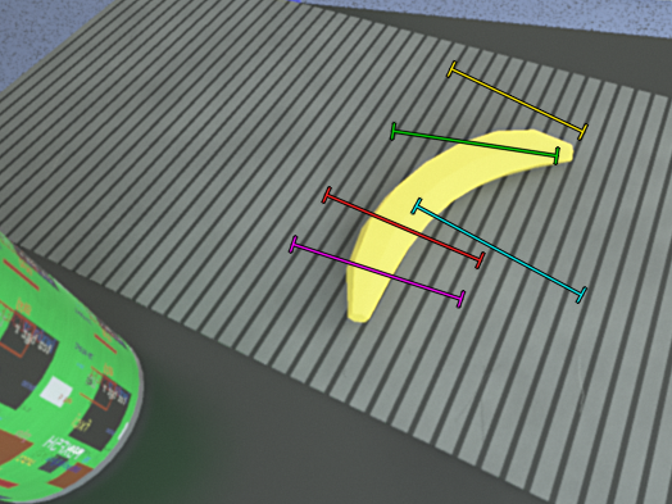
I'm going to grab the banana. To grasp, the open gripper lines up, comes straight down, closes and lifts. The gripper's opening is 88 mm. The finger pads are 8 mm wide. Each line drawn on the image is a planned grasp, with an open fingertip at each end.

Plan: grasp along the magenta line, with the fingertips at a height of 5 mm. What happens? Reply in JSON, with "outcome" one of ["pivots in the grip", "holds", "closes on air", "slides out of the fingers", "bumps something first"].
{"outcome": "holds"}
